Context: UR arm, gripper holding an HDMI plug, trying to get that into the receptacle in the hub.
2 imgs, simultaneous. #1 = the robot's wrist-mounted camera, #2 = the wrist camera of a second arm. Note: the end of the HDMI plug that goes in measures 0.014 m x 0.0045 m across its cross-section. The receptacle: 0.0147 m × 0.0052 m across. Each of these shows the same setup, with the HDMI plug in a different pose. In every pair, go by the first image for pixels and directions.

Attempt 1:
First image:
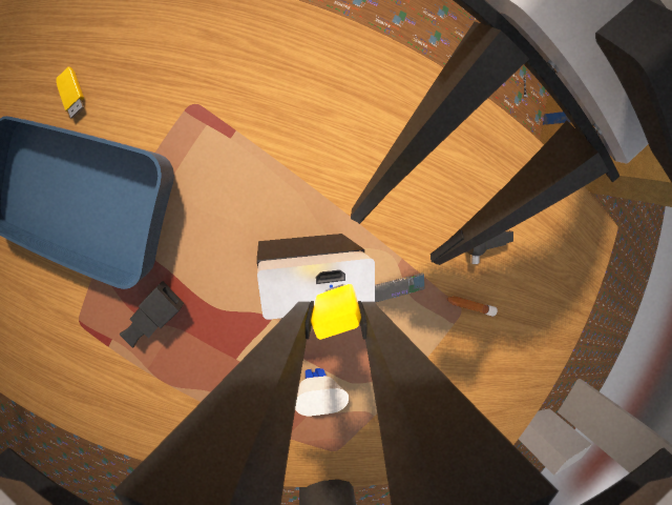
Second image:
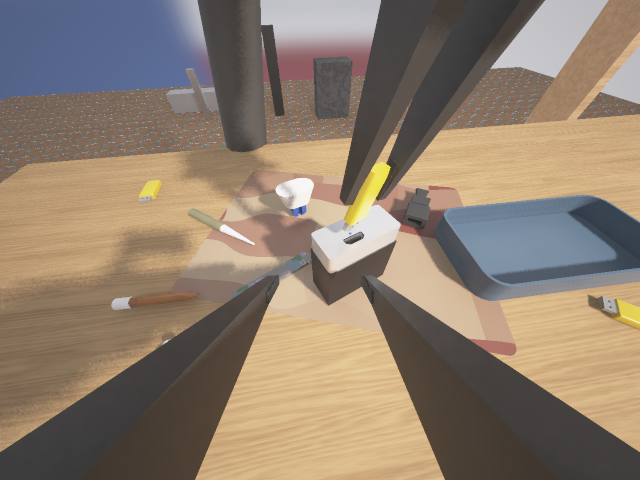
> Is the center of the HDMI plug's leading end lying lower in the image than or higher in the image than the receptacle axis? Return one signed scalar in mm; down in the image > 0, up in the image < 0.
+5

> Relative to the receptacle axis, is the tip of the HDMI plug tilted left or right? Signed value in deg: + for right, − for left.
+13

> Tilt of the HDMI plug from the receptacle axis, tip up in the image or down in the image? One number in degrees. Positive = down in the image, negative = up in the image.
+5

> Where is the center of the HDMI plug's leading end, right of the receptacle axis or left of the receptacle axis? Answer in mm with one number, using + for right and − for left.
+1
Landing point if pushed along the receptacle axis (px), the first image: (332, 285)

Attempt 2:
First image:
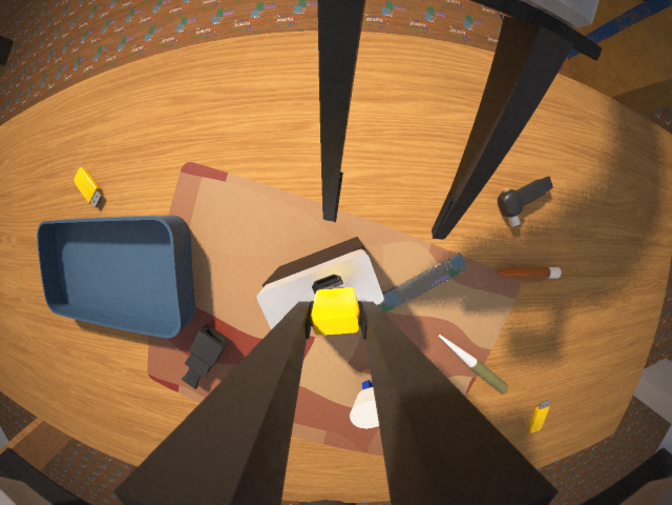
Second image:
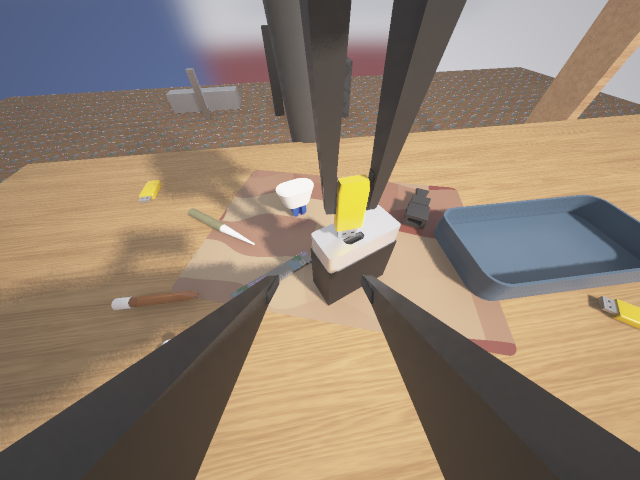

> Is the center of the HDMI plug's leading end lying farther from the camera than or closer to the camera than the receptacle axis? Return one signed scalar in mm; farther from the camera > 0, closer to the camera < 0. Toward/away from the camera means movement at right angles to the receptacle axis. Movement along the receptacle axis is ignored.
+3

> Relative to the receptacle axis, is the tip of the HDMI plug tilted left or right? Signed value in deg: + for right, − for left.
0

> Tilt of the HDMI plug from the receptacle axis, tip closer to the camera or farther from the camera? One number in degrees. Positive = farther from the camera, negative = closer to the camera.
0

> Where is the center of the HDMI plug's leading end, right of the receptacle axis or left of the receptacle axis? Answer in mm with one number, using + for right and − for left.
+5
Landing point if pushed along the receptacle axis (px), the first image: (336, 290)

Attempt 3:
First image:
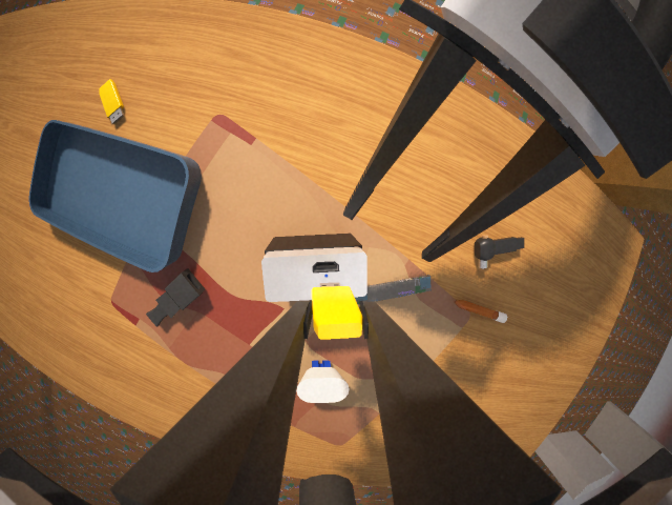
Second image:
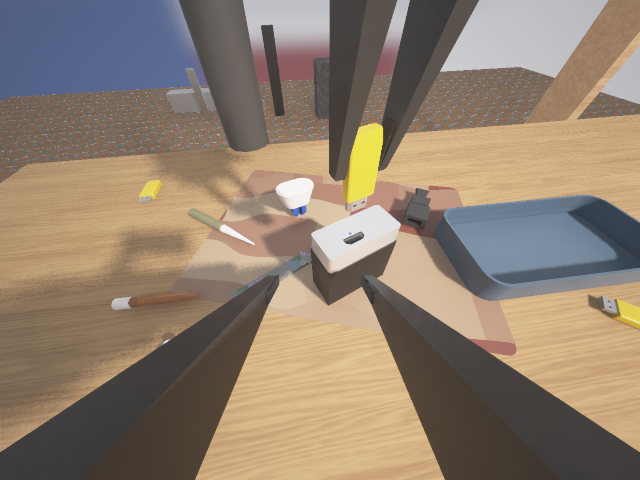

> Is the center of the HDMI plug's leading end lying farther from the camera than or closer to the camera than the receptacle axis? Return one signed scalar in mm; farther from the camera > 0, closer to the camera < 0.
+3

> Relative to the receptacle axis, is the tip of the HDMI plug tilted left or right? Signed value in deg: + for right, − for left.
0

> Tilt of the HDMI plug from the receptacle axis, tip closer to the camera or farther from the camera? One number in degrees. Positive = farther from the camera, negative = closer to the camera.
-2
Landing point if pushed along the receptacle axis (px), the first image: (326, 272)

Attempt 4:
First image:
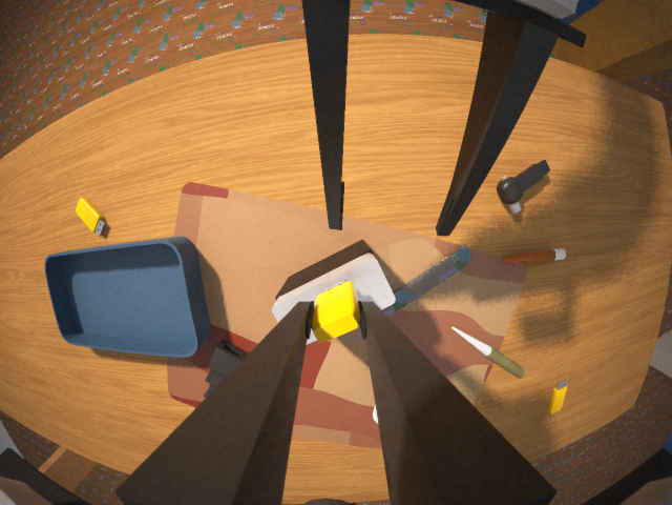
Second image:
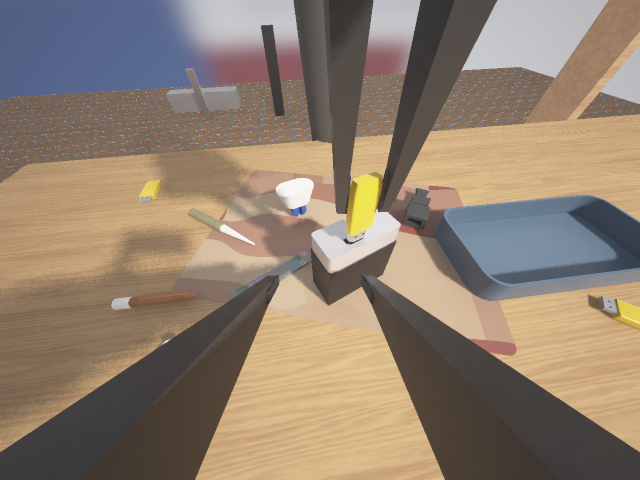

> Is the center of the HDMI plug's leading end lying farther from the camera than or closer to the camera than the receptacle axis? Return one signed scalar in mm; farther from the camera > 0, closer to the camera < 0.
-2

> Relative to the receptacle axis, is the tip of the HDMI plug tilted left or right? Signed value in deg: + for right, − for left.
+1

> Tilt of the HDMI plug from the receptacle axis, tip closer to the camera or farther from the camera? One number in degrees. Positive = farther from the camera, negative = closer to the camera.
-3

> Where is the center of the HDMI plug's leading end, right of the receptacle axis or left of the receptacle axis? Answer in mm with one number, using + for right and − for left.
-1
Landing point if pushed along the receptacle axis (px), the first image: (336, 286)
